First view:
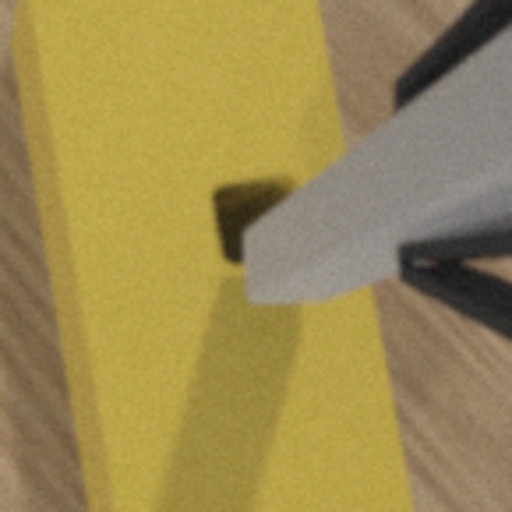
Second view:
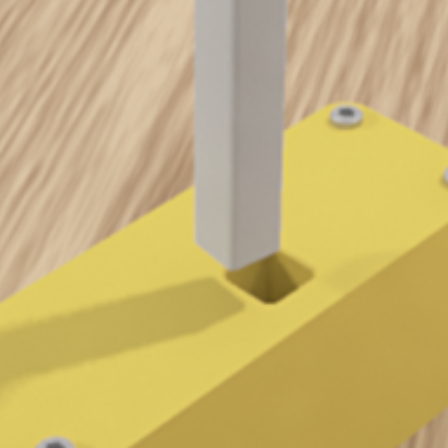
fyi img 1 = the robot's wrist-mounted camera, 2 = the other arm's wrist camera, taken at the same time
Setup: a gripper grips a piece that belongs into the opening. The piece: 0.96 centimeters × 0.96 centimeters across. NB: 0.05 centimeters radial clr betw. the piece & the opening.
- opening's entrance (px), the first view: [260, 219]
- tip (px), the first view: [286, 264]
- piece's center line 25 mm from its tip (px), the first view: [338, 235]
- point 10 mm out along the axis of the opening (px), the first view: [278, 211]
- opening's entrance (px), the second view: [269, 273]
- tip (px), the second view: [237, 244]
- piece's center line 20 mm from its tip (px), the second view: [239, 127]
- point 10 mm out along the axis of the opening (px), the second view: [269, 220]
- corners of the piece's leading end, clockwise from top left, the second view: [191, 240], [243, 217], [284, 248], [231, 272]
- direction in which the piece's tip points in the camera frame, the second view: [-0.02, 0.84, 0.54]
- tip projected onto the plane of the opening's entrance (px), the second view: [238, 293]
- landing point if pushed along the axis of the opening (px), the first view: [268, 269]
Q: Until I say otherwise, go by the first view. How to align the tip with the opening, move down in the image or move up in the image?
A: up
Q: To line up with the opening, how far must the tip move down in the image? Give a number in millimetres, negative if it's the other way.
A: -6.5
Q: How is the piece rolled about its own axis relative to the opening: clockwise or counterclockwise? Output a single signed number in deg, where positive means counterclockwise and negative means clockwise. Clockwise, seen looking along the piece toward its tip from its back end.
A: -8
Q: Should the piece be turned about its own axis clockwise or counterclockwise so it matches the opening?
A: counterclockwise
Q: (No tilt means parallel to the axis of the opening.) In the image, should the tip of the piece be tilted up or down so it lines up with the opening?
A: up
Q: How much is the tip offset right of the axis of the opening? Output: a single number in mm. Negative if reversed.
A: 0.9
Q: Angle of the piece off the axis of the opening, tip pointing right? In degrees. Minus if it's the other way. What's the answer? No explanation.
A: 1
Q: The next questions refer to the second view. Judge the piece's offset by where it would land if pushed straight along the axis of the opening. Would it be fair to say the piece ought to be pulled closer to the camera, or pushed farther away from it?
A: pushed
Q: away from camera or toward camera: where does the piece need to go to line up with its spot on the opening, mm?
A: away from camera, 4.6 mm
